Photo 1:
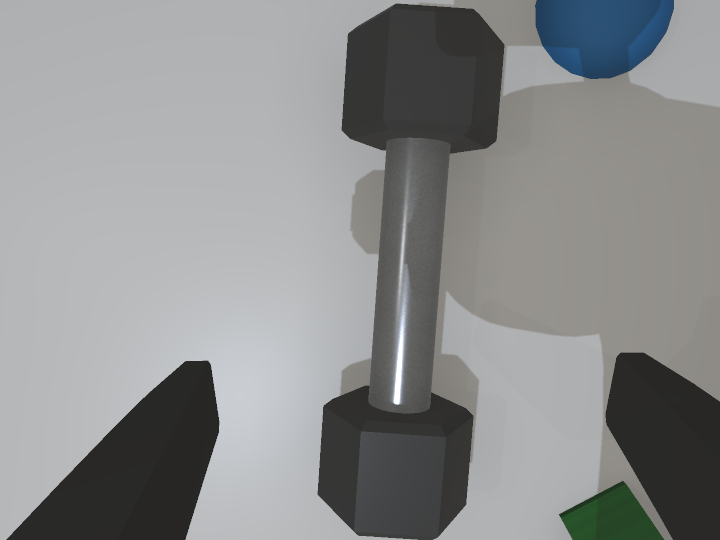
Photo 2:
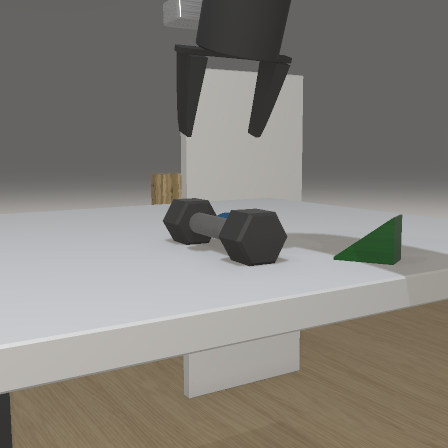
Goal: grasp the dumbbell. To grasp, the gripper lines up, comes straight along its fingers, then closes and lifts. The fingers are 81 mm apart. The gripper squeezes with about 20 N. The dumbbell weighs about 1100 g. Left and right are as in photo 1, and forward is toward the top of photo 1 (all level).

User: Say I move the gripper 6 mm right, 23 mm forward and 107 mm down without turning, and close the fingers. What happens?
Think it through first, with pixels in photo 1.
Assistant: Open fingertips: [299, 260] and [504, 256]
Their height above the table: 18 mm
Way in: clear.
The fingers overlap it by 23 mm from their tips.
Width at the pads: 25 mm
Once gripped, the pads press on it about 5° from head-on.
Weight: about 1100 g
Center of mass: [408, 275]
The pads can hold that.
Answer: It's held firmly, and lifts cleanly.

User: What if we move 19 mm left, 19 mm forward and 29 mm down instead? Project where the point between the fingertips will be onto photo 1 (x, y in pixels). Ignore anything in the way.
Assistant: [329, 283]

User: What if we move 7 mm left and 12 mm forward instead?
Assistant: [377, 331]

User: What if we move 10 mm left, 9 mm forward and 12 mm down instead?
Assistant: [361, 336]

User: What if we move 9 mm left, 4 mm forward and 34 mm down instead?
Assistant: [368, 339]

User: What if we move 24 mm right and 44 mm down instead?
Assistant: [482, 347]

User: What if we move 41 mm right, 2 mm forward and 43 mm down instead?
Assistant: [543, 340]
